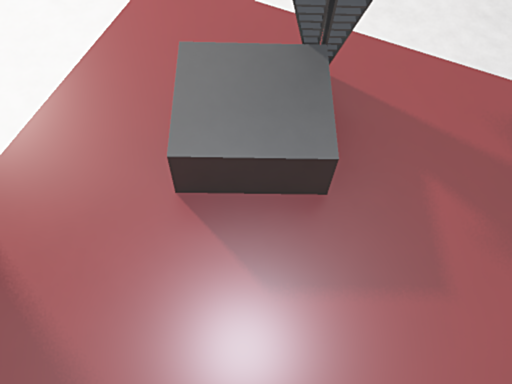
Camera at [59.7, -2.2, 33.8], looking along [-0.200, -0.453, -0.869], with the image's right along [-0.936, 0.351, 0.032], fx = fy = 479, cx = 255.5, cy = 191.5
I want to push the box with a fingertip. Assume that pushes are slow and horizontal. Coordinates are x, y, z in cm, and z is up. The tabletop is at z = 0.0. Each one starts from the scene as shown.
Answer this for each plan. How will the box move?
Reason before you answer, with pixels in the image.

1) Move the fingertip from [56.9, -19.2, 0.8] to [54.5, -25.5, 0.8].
Center of mass: [252, 117]
Path: [199, 213] to [203, 140]
Looking along the push, its line passes 4.0 cm left of the center of mass.
Pushing on the left turns it clockwise.
Answer: It slides, and turns clockwise by about 20° (seen from above).

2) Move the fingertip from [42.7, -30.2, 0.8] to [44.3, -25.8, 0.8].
Center of mass: [252, 117]
Path: [310, 68] to [313, 107]
Looking along the push, its line passes 5.4 cm left of the center of mass.
Pushing on the left turns it clockwise.
Answer: It slides, and turns clockwise by about 15° (seen from above).

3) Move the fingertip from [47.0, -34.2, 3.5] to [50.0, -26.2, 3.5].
Center of mass: [252, 117]
Path: [252, 27] to [252, 99]
The line of the push goes through the center of mass.
That leaves almost no lever to turn it.
Answer: It slides along with almost no turn.

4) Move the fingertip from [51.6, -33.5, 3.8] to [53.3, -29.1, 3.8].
Center of mass: [252, 117]
Path: [205, 41] to [202, 82]
Looking along the push, its line passes 4.1 cm right of the center of mass.
Pushing on the right turns it counterclockwise.
Answer: It slides, and turns counterclockwise by about 15° (seen from above).

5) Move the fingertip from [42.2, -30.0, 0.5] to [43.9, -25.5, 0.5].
Center of mass: [252, 117]
Path: [315, 70] to [318, 110]
Looking along the push, its line passes 5.9 cm left of the center of mass.
Pushing on the left turns it clockwise.
Answer: It slides, and turns clockwise by about 20° (seen from above).

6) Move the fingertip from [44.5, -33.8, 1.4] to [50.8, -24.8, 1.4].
Center of mass: [252, 117]
Path: [277, 41] to [247, 131]
Looking along the push, its line passes 0.2 cm right of the center of mass.
That leaves almost no lever to turn it.
Answer: It slides along with almost no turn.
